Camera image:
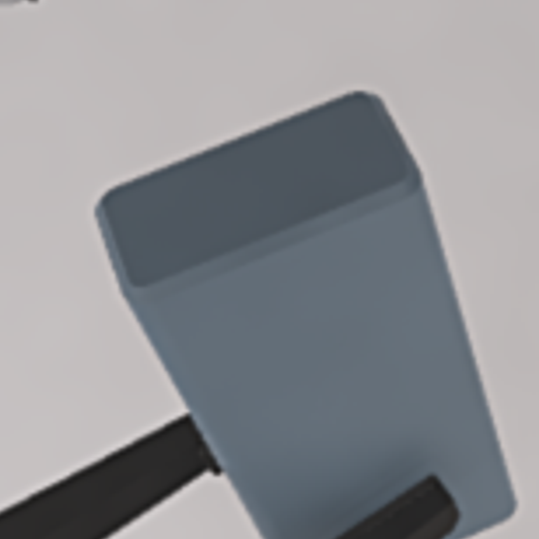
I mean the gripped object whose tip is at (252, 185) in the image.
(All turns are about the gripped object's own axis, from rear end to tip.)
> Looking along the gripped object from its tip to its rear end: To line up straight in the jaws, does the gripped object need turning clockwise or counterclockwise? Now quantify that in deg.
Counterclockwise, 11 degrees
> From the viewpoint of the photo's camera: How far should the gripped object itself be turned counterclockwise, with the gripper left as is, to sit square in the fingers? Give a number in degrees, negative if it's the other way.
11
